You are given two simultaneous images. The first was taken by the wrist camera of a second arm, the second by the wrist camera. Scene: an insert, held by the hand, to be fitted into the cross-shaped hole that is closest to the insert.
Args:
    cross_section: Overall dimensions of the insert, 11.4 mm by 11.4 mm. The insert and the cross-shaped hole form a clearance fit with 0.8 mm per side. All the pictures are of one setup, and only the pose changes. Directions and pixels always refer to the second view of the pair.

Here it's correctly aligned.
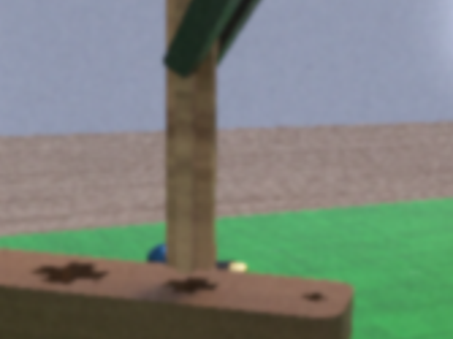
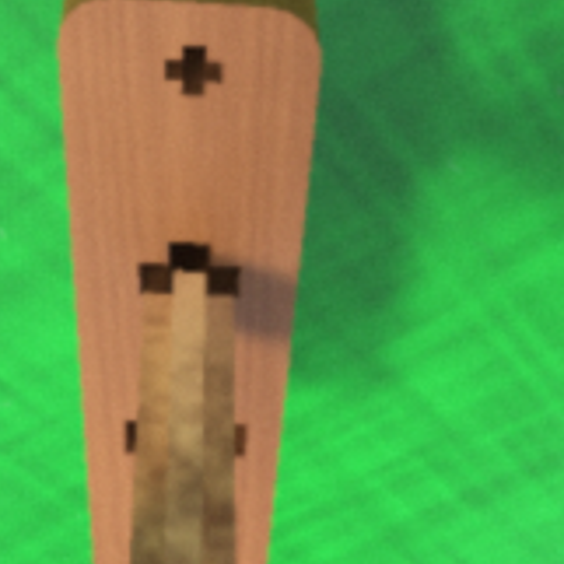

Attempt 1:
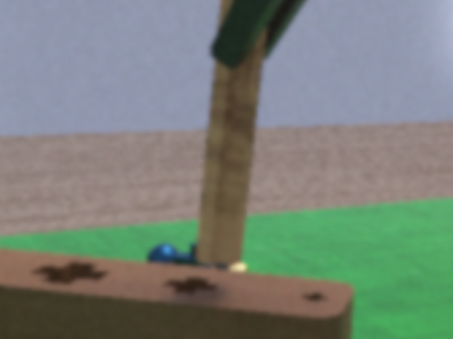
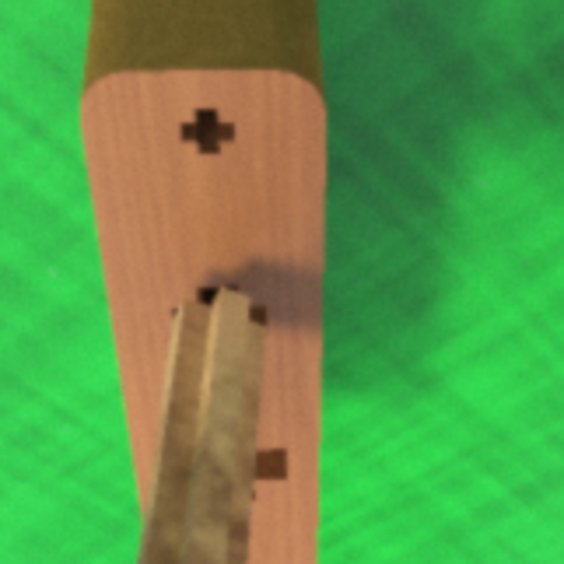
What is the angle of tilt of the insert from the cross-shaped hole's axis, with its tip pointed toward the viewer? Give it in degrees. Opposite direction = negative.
-4
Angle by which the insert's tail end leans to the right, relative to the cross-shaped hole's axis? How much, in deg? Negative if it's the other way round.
-4
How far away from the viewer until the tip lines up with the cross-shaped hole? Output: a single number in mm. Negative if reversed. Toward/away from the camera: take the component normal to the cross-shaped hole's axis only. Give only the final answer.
7.1
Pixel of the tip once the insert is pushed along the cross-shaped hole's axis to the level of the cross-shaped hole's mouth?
(220, 284)
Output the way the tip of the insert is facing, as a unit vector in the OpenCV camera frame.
[0.00, -0.73, 0.68]

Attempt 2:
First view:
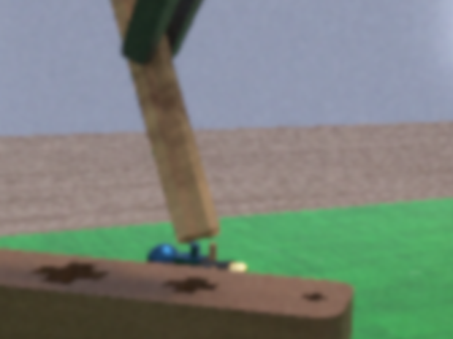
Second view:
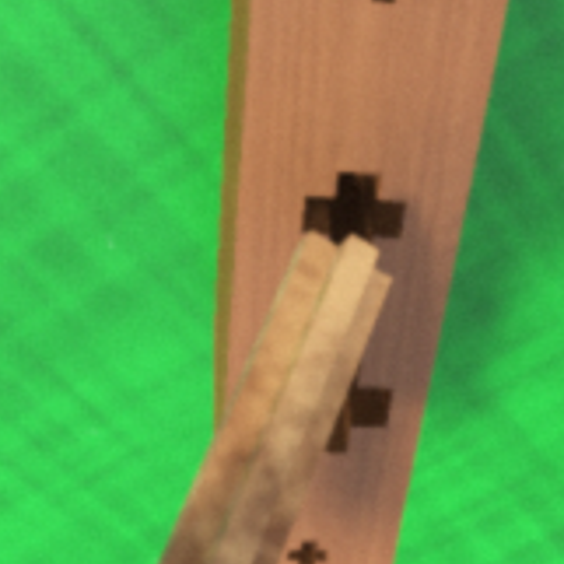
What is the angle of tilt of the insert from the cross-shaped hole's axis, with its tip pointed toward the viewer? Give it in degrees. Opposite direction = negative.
19
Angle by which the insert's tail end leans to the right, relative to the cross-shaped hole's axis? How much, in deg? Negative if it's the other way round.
-26
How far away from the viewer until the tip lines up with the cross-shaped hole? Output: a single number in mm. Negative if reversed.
1.8
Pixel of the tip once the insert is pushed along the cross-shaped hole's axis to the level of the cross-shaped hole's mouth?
(337, 208)
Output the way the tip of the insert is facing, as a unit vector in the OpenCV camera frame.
[0.33, -0.86, 0.40]

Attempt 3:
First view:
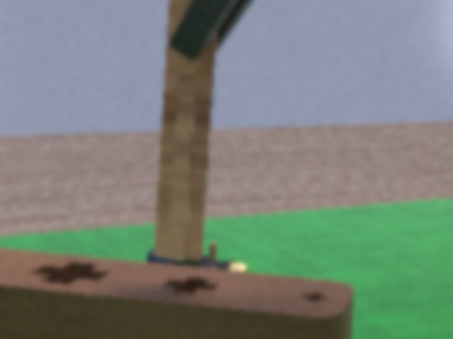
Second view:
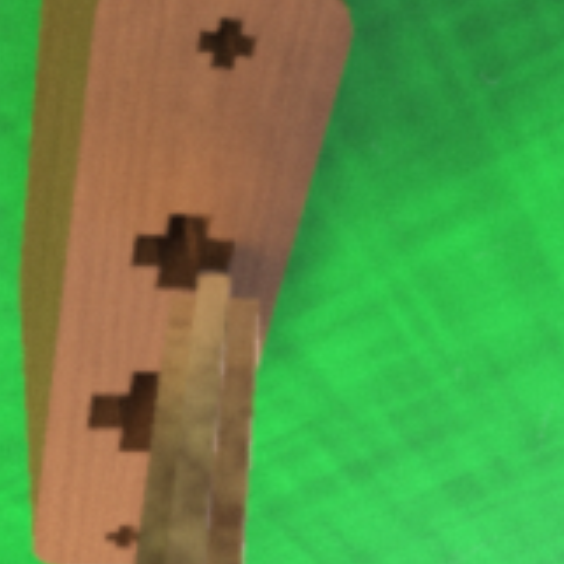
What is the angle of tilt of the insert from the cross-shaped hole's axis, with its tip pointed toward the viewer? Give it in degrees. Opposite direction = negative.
-3
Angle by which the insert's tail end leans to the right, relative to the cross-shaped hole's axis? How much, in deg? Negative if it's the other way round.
-11
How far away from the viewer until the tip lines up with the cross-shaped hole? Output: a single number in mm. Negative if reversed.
-3.0
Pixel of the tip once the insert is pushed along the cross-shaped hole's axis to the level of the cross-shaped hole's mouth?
(207, 267)
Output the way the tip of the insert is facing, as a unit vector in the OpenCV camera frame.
[0.00, -0.76, 0.64]

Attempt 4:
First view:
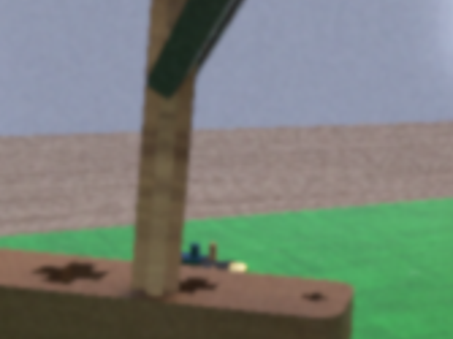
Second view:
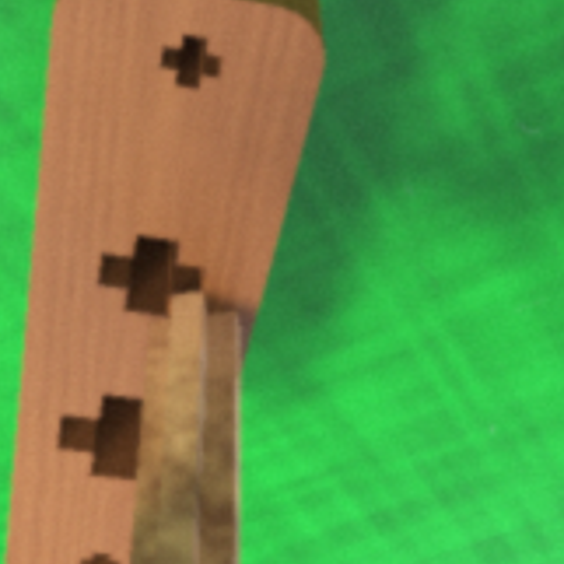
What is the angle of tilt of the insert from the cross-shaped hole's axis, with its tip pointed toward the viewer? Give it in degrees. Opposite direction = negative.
-4
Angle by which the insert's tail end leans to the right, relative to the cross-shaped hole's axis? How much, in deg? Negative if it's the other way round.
-1
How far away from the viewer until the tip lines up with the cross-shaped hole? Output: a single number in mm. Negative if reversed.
-7.7
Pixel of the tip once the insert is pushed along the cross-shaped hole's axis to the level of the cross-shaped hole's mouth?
(195, 324)
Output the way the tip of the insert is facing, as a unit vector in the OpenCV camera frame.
[-0.06, -0.72, 0.69]

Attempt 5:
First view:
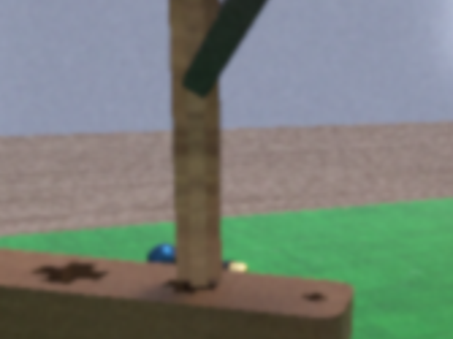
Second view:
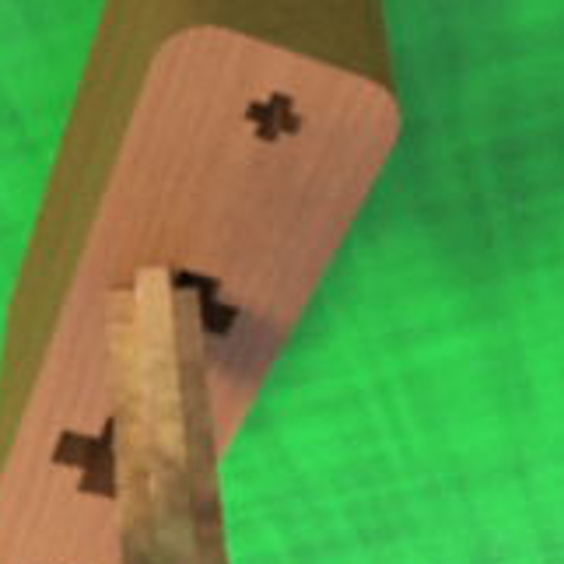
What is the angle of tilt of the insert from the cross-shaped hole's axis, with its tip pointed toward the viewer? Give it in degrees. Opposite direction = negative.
1
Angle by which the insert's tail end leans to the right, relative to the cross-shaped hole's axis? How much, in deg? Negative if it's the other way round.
5
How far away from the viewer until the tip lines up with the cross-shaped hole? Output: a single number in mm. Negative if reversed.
2.0
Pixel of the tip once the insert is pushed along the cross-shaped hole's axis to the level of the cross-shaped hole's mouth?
(152, 297)
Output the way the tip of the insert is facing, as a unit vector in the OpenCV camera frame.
[-0.15, -0.78, 0.61]
